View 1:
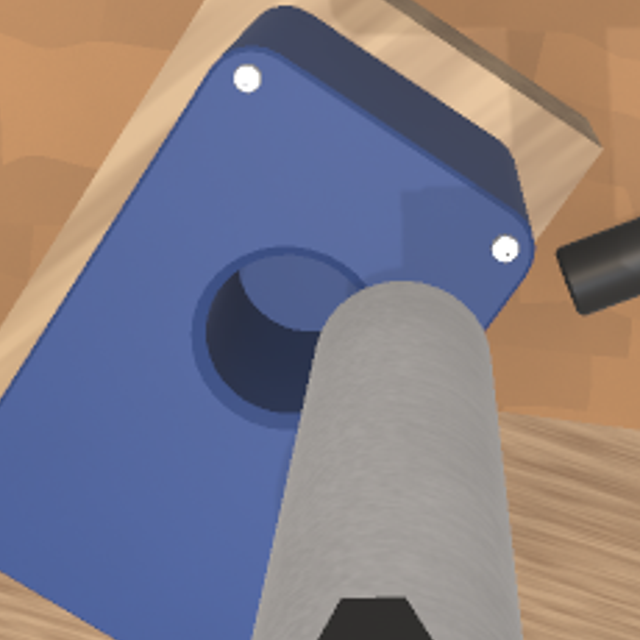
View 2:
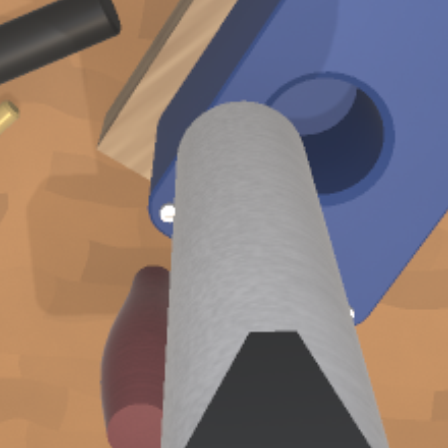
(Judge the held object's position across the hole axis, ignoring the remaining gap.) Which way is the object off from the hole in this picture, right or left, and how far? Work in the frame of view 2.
Left, 18 mm

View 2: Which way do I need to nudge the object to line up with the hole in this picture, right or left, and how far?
Right, 18 mm
